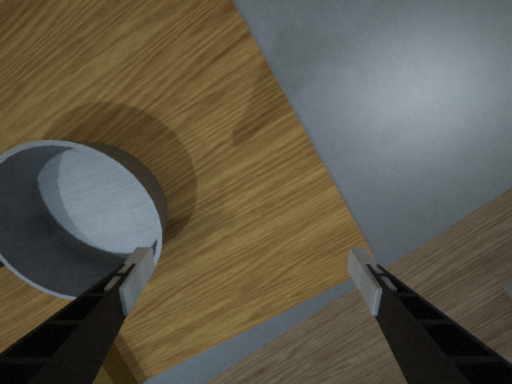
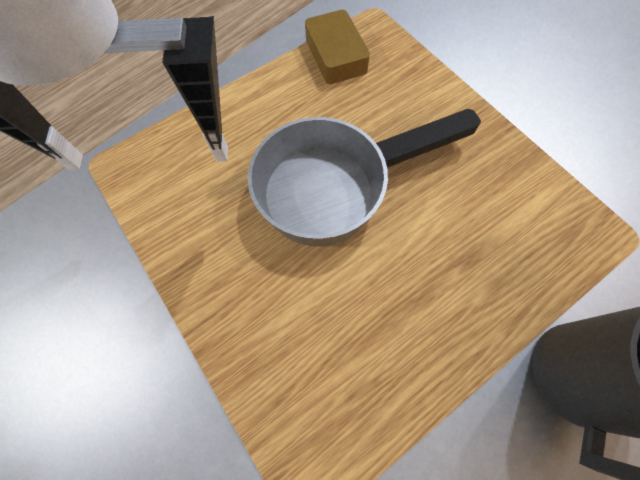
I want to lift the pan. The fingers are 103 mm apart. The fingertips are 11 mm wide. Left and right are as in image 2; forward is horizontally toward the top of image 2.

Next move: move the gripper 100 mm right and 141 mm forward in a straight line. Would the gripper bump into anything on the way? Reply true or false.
false
